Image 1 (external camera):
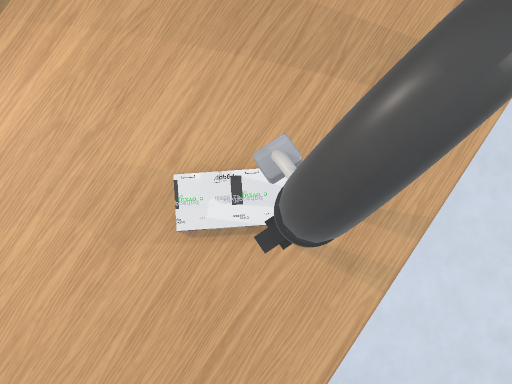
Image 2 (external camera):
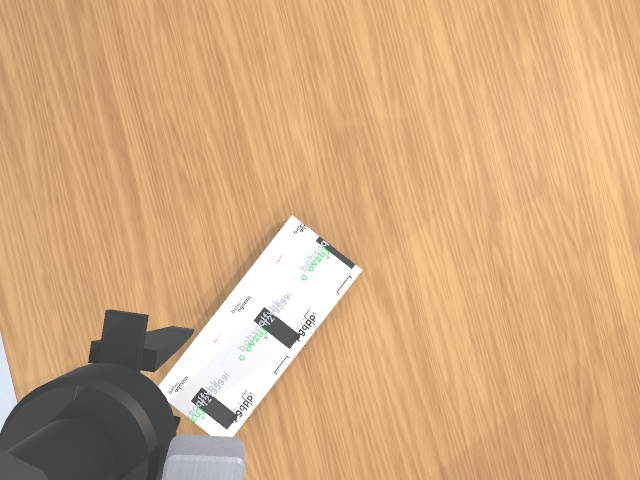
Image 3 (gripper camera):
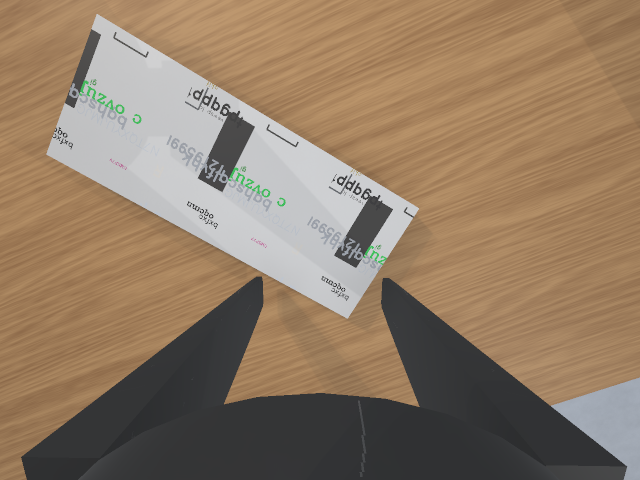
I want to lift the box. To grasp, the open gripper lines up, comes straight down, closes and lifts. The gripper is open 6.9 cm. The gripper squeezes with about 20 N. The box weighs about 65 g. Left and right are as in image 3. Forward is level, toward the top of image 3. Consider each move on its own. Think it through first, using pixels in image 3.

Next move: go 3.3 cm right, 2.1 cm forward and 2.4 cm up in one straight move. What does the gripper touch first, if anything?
Path of the gripper's tip: (322, 291) to (391, 269)
Height above the table: 1.3 cm to 3.7 cm
After 0.6 cm, a finger hits the box at (267, 274).
Answer: The box

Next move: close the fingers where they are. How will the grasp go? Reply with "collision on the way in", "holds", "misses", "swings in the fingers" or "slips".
Open fingertips: (263, 290) and (381, 291)
Their height above the table: 1.3 cm
Way in: clear.
The fingers overlap it by 0.7 cm from their tips.
They meet a corner or a slope.
That's too steep for friction to hold.
Answer: slips

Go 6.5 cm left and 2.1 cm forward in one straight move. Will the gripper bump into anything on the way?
Path of the gripper's tip: (322, 291) to (208, 255)
Height above the table: 1.3 cm to 1.3 cm
After 0.7 cm, a finger hits the box at (373, 276).
Answer: Yes
